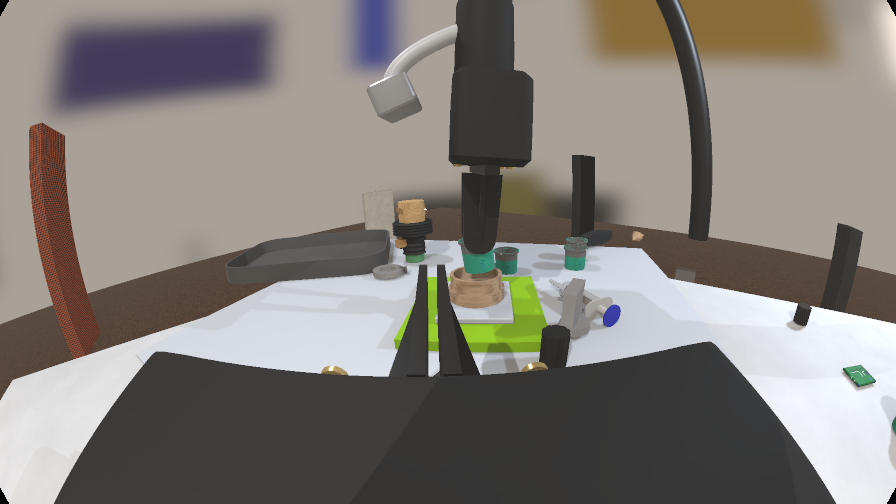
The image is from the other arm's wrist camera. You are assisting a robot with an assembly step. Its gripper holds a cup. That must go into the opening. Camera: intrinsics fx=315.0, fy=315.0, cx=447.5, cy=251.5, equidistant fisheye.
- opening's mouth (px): (476, 273)
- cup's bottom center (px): (479, 268)
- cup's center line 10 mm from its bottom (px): (478, 256)
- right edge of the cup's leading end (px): (494, 266)
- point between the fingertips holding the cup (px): (477, 248)
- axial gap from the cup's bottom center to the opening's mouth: 3.3 mm
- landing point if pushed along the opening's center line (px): (479, 272)
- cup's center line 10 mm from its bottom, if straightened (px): (479, 256)
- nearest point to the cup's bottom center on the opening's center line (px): (475, 269)
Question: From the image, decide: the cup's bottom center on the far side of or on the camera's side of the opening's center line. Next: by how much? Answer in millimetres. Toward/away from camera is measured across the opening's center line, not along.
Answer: Unclear from this view: probably between 2.0 mm to the camera's side and 9.0 mm to the far side. A closer look or another angle would help.
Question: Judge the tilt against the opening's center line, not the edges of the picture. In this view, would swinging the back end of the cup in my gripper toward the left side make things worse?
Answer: Yes
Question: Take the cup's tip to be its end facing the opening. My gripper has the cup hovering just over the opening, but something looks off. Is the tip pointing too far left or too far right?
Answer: Too far right.
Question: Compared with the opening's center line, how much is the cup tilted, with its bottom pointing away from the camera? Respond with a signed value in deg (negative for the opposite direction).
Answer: -1
